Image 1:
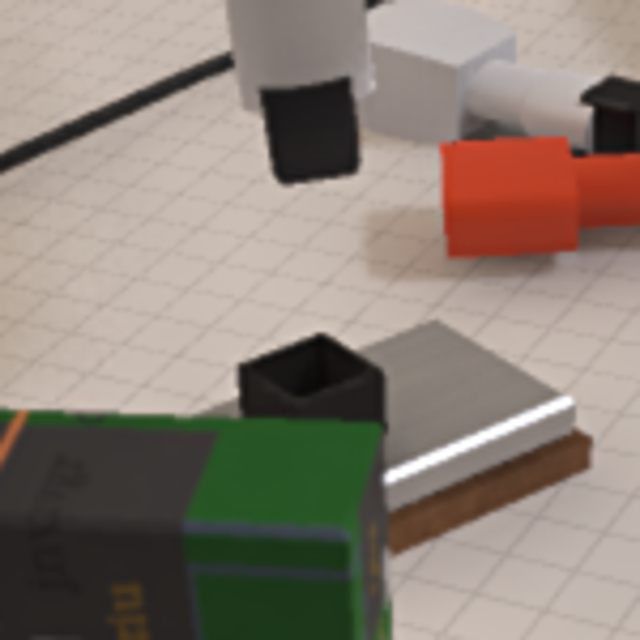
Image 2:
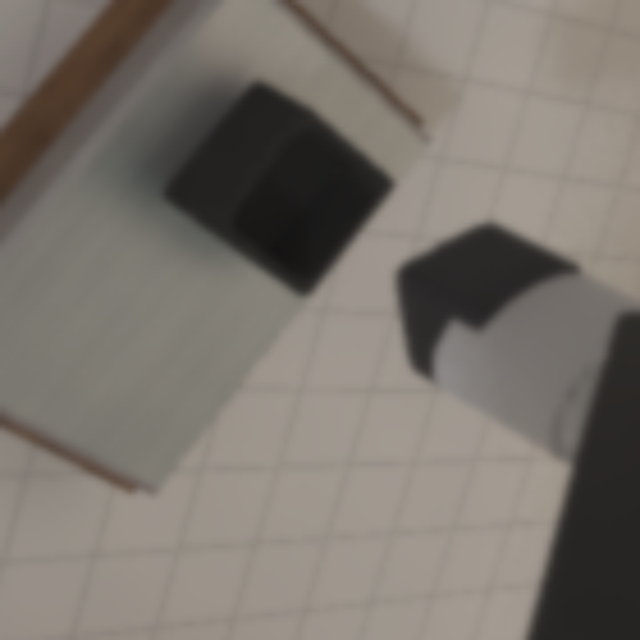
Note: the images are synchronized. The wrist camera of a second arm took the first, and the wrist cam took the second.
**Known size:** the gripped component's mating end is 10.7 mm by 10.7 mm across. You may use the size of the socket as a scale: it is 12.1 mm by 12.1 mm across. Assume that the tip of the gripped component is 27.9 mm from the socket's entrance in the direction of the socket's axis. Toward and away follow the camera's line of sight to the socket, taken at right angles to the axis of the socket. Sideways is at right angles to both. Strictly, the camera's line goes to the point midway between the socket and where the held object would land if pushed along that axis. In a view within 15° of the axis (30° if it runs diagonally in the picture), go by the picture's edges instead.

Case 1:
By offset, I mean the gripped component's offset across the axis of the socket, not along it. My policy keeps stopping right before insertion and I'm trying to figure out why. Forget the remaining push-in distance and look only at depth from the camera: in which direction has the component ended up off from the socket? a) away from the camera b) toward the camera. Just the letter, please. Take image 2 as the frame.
b
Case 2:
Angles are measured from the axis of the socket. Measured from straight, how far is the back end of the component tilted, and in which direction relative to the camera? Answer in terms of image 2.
4.2°, away from the camera
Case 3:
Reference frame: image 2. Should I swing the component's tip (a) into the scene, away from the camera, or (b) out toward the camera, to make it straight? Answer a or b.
a
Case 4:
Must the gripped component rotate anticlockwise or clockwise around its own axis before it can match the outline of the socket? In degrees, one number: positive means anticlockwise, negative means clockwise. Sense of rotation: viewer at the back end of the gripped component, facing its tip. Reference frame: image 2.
33.9
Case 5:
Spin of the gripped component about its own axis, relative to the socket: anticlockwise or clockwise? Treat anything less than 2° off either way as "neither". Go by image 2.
Clockwise
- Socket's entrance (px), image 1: (309, 367)
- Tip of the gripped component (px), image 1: (317, 165)
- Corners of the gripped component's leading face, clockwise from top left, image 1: (278, 155), (356, 144), (358, 175), (278, 186)
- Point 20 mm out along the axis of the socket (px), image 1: (298, 218)
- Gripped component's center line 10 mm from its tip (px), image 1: (305, 79)
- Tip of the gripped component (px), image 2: (446, 291)
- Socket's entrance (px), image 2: (307, 205)
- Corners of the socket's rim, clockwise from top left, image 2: (306, 121), (384, 188), (308, 286), (224, 223)
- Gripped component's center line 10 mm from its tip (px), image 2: (527, 336)
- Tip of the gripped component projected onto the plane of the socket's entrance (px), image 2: (273, 183)
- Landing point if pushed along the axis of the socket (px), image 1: (332, 379)
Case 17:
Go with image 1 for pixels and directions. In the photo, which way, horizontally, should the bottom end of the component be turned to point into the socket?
Left
